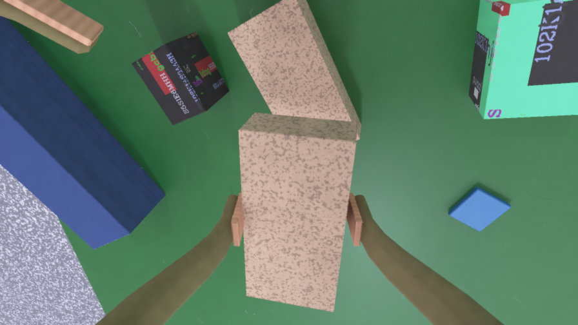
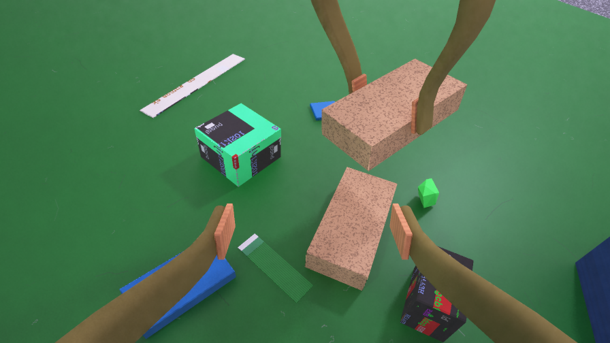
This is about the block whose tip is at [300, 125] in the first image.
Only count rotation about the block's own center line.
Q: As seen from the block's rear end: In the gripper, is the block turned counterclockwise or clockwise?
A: counterclockwise

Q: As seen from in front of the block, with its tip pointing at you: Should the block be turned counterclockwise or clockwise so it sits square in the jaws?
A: counterclockwise

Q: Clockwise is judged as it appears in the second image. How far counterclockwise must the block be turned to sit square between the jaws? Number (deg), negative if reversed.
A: 11

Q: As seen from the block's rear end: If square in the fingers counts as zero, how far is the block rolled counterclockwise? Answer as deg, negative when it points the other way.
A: 11
